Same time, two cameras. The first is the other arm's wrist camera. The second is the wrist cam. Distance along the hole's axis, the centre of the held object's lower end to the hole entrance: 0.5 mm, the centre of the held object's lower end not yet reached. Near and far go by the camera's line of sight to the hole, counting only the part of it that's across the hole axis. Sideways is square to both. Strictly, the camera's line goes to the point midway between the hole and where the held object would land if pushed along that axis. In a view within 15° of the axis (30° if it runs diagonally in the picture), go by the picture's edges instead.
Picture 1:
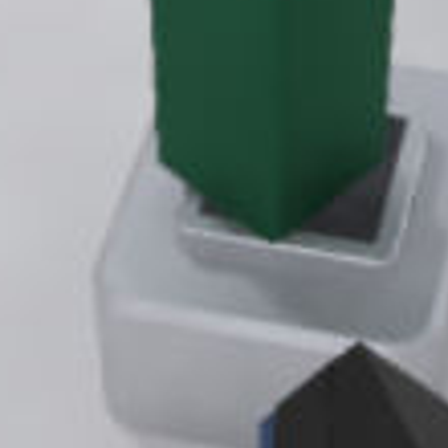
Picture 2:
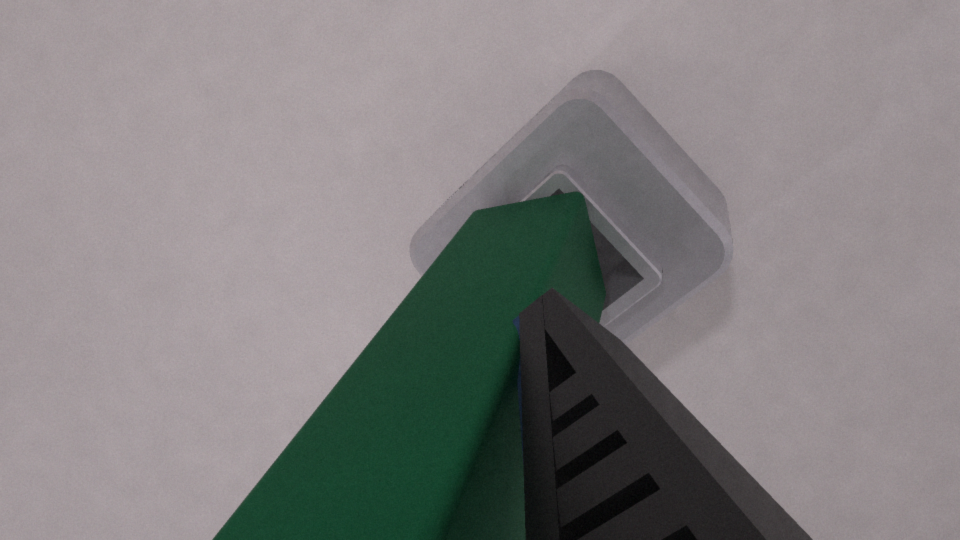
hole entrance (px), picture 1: [306, 164]
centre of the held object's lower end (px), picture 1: [271, 157]
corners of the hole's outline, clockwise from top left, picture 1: [241, 89], [409, 117], [375, 245], [197, 214]
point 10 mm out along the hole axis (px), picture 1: [306, 105]
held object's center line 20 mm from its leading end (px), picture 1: [272, 35]
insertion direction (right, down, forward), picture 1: [-0.02, 0.69, 0.73]
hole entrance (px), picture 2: [556, 271]
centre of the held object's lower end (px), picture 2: [538, 255]
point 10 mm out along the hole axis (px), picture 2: [546, 294]
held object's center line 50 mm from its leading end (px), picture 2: [462, 414]
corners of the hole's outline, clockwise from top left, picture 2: [473, 264], [559, 188], [644, 278], [554, 347]
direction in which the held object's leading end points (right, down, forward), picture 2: [0.24, -0.38, 0.89]
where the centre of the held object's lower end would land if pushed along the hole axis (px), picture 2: [538, 254]
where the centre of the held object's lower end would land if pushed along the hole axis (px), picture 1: [271, 160]
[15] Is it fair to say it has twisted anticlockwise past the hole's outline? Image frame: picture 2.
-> No
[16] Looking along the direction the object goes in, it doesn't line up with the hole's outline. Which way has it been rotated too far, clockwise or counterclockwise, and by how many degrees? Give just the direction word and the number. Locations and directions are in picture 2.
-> clockwise 30
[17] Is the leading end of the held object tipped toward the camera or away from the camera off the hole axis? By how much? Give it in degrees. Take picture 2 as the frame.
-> toward, 1°
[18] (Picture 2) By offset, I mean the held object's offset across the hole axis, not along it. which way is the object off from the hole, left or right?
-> left
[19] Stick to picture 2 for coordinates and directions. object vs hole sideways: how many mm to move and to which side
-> 4 mm, right
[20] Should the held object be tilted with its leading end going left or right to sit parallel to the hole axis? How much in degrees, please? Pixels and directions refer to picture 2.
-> 0°
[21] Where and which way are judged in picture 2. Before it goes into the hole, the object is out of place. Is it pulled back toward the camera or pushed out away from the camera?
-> Pulled back
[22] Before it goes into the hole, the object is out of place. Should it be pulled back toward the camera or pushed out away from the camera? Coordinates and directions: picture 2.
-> Pushed out
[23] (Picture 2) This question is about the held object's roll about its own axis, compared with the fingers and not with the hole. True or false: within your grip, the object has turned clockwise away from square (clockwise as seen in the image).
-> True
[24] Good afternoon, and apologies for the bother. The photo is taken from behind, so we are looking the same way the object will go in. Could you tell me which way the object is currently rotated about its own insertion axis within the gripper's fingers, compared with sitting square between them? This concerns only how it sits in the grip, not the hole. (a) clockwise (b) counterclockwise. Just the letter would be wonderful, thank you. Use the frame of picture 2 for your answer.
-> a
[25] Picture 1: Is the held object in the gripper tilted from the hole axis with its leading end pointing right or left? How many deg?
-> left, 1°
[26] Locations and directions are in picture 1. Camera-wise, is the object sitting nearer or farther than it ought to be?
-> farther
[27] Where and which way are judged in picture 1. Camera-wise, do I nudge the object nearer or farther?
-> nearer
